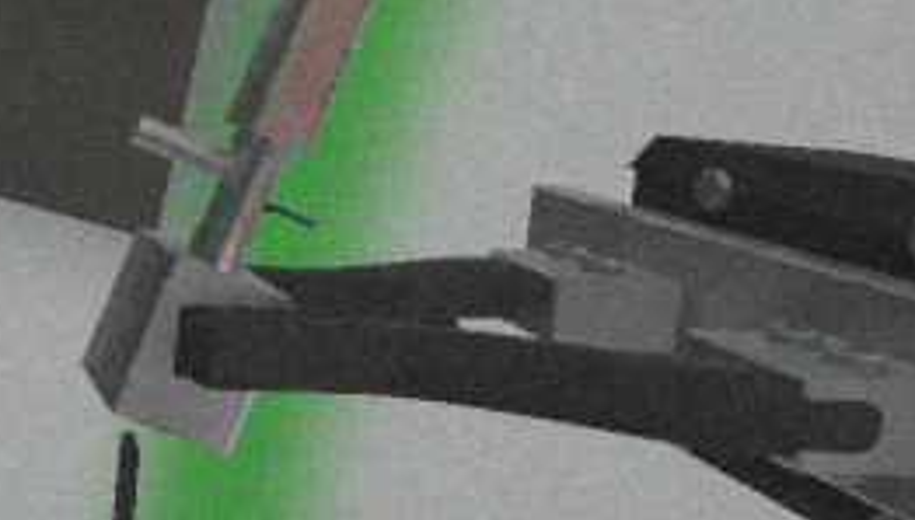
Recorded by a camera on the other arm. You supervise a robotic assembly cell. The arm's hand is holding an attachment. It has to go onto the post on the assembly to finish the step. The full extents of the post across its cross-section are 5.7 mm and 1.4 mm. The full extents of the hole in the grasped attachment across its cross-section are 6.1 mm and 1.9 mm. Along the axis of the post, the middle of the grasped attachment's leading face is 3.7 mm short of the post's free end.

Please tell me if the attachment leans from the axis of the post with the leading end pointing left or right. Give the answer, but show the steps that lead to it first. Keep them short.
Leading end at (151, 407)
30 mm back along its center line: (268, 129)
If it were straight, that would be at (178, 108)
The difference has a component of 92.5 px right
At about 10.21 px/mm, that's 92.5 / 10.21 = 9.1 mm
Its back end leans asin(9.1 / 30) = 18° that way, so its leading end points left
Final answer: left
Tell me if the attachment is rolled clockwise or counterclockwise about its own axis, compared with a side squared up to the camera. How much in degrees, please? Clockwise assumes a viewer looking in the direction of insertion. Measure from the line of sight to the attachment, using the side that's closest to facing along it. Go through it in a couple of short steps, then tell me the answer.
Across its leading end, its midline runs from (92, 386) to (209, 429)
Square to the camera, that would run from (91, 381) to (211, 434)
So it's rolled about 18° counterclockwise
Final answer: counterclockwise, 18°
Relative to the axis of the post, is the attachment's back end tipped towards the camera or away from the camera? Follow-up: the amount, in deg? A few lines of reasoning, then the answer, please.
If it were straight, the attachment would be seen about 72° from end-on
It's seen about 79° from end-on
Its back end leans 79 - 72 = 7° away from the camera, so its leading end points towards the camera
Final answer: away, 7°
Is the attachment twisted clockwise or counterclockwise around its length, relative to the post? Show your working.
Across its leading end, its midline runs from (92, 386) to (209, 429)
Matched to the post, that would run from (91, 384) to (210, 430)
So it's rolled about 5° counterclockwise
Final answer: counterclockwise
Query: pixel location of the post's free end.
(130, 441)
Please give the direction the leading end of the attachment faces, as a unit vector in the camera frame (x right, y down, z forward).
[-0.39, 0.92, 0.00]
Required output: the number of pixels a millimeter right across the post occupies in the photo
10.0
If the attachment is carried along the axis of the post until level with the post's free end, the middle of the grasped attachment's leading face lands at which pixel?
(147, 443)
